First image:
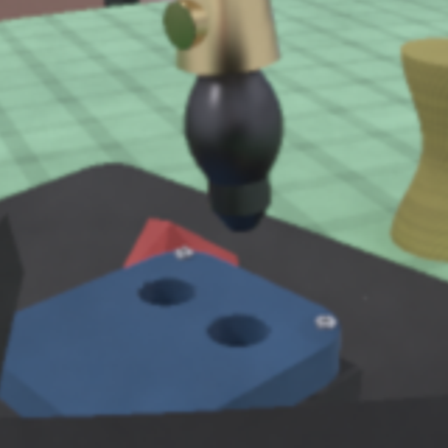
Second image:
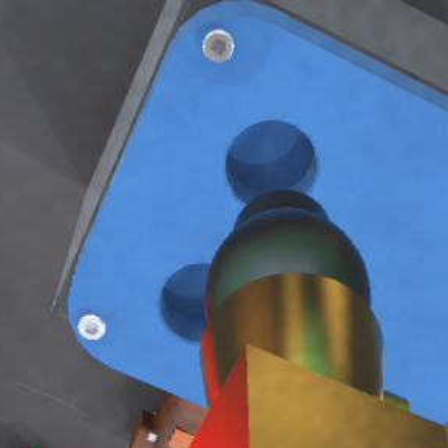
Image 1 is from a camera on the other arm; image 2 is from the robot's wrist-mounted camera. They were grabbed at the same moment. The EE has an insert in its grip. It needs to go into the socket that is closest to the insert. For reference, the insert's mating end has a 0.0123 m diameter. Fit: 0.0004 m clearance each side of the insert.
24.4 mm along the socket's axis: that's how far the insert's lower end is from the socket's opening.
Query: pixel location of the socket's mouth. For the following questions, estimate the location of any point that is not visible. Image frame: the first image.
(238, 329)
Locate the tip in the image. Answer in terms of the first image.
(242, 226)
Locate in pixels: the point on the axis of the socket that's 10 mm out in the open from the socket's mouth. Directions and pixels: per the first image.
(238, 287)
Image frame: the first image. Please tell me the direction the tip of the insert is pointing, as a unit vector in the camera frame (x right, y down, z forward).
[0.07, 0.90, 0.44]
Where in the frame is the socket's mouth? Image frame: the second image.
(271, 167)
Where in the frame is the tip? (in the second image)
(280, 219)
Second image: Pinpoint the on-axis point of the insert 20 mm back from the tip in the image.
(286, 295)
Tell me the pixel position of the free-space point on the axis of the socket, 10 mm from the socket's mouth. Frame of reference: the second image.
(272, 191)
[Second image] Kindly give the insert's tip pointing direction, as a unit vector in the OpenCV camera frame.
[0.02, -0.64, 0.77]
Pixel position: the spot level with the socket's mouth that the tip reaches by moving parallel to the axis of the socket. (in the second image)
(276, 157)
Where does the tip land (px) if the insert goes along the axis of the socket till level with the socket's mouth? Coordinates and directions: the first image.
(243, 332)
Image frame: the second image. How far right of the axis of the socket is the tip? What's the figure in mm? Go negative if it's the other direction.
+0.9
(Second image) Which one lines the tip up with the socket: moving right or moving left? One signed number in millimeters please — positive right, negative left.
-0.9
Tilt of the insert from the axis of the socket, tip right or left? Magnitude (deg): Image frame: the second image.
0°
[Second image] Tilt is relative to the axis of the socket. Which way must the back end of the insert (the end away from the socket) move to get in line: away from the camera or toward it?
Toward it
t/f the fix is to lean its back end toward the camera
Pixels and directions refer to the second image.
true
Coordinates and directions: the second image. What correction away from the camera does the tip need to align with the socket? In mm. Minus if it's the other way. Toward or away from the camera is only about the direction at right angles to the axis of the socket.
+1.3
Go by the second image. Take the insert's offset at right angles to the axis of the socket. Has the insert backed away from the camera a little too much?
No
